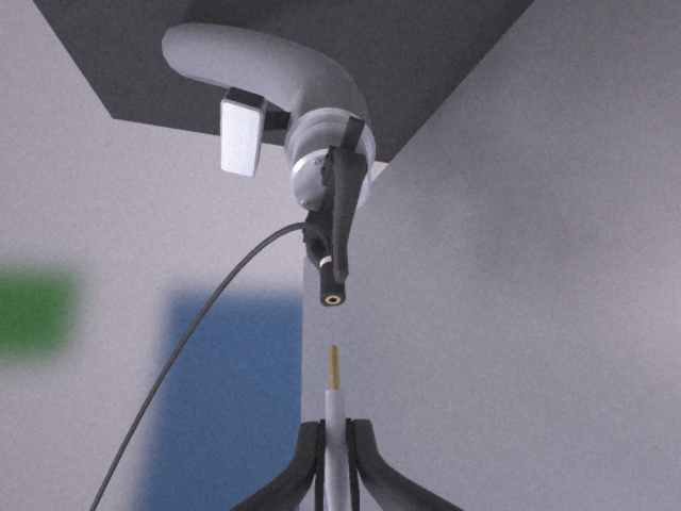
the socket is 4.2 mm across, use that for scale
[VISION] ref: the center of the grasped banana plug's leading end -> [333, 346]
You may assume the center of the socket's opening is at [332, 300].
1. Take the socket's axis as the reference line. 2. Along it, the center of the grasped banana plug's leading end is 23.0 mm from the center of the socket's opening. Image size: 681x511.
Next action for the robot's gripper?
It's lined up and straight, so slide it straight in.

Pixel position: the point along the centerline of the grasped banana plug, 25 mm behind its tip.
[335, 412]

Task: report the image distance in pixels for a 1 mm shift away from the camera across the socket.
1.1

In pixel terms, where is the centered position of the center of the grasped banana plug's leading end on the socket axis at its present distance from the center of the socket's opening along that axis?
[333, 346]

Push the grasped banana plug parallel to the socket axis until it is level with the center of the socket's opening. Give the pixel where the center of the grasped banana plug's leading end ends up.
[332, 300]
